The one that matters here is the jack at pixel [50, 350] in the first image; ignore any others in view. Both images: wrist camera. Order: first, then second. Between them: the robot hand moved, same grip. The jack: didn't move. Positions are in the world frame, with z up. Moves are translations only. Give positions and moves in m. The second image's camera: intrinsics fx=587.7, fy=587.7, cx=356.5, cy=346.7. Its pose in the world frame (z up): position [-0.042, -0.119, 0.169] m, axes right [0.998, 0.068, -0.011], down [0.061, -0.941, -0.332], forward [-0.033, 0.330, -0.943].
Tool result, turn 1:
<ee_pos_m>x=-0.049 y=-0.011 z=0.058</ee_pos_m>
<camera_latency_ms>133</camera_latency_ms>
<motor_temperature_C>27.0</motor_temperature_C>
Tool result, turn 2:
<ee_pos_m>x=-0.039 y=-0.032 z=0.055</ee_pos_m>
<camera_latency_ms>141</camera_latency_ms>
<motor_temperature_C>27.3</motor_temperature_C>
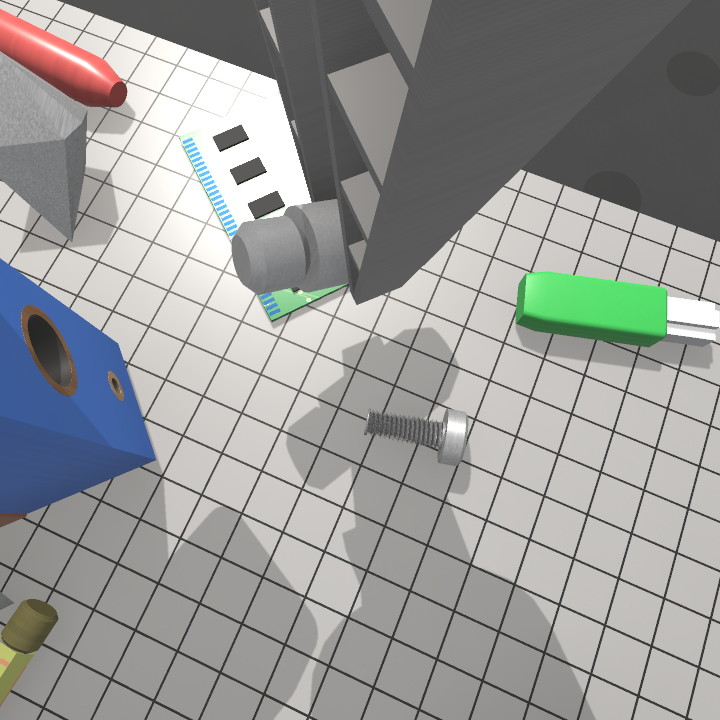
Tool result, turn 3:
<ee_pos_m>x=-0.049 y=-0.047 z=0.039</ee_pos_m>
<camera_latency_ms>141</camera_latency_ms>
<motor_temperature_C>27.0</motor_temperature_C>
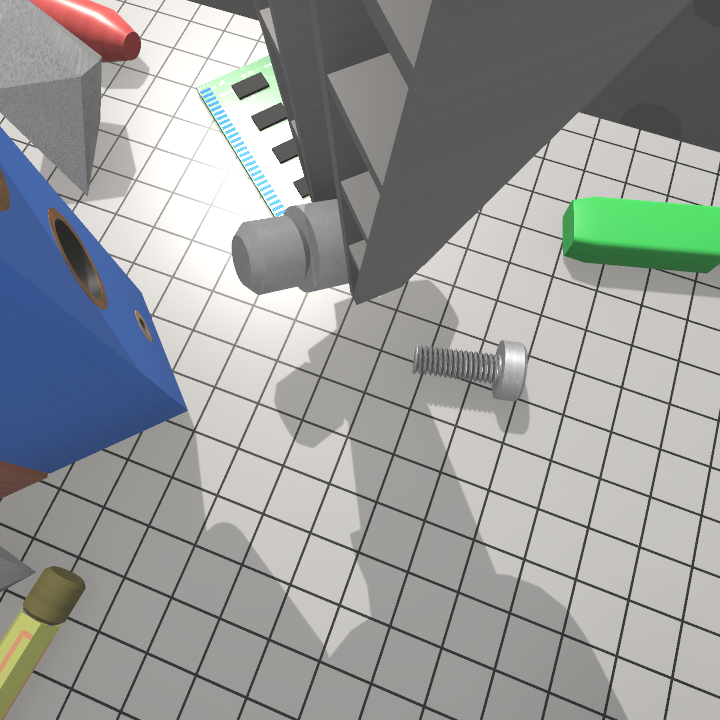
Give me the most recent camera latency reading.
141 ms
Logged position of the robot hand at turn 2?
x=-0.039 y=-0.032 z=0.055
